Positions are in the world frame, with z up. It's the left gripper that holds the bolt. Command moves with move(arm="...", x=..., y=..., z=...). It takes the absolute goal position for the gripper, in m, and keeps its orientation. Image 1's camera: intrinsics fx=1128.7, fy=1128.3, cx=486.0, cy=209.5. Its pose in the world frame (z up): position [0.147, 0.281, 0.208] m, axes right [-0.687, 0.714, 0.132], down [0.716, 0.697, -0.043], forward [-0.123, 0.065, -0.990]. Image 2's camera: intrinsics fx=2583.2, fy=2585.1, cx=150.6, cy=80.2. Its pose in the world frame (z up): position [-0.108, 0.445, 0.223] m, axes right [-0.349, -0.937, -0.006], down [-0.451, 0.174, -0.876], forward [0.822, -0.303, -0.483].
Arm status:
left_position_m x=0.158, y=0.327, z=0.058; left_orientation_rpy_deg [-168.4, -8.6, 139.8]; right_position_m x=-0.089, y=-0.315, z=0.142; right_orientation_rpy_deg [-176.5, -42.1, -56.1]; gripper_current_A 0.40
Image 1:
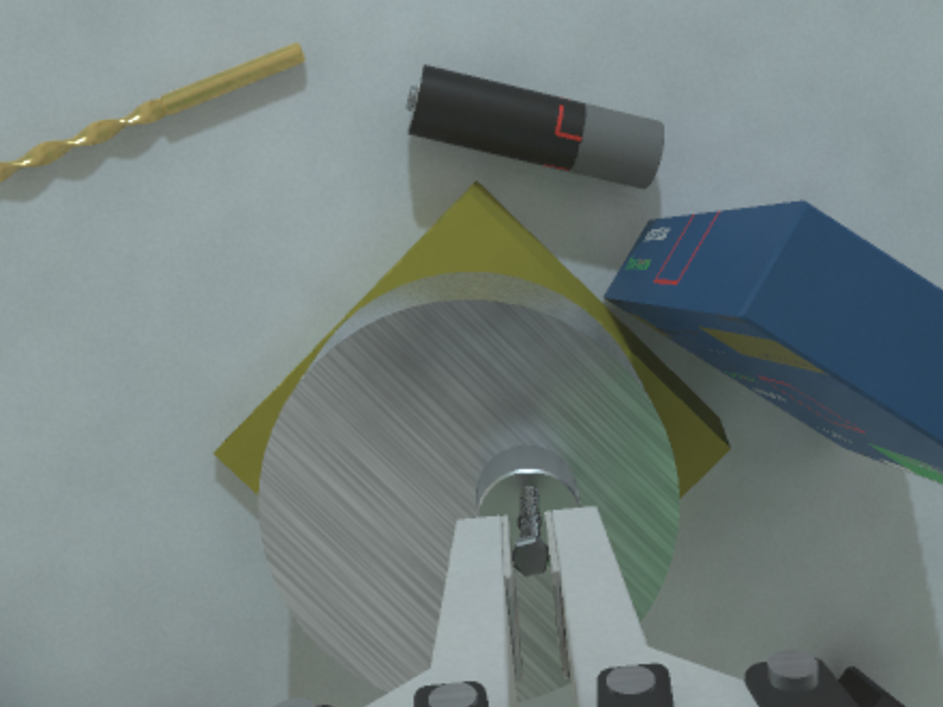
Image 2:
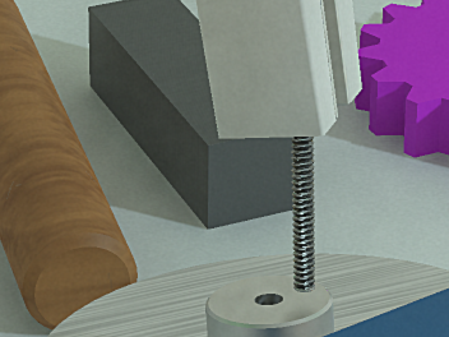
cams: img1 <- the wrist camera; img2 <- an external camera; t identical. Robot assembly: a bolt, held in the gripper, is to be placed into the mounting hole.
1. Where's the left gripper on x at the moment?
0.158 m
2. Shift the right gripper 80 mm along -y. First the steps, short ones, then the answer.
Now at x=-0.089, y=-0.315, z=0.142
Move by x=0.000, y=-0.080, z=0.000
x: -0.089 + 0.000 = -0.089
y: -0.315 - 0.080 = -0.395
z: 0.142 + 0.000 = 0.142
Answer: move(arm="right", x=-0.089, y=-0.395, z=0.142)
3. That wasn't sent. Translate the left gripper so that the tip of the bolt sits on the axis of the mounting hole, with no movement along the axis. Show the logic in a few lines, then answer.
Now at x=0.158, y=0.327, z=0.058
Move by x=0.004, y=0.004, z=-0.001
x: 0.158 + 0.004 = 0.162
y: 0.327 + 0.004 = 0.331
z: 0.058 - 0.001 = 0.057
Answer: move(arm="left", x=0.162, y=0.331, z=0.057)
